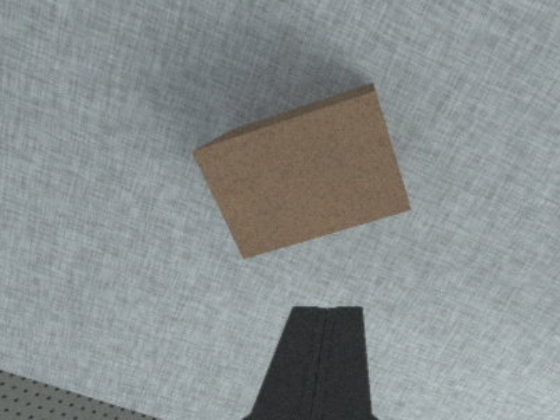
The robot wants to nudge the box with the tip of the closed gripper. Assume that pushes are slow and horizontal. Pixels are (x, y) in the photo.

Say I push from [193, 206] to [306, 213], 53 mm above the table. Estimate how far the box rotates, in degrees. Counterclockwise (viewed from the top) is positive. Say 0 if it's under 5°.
20
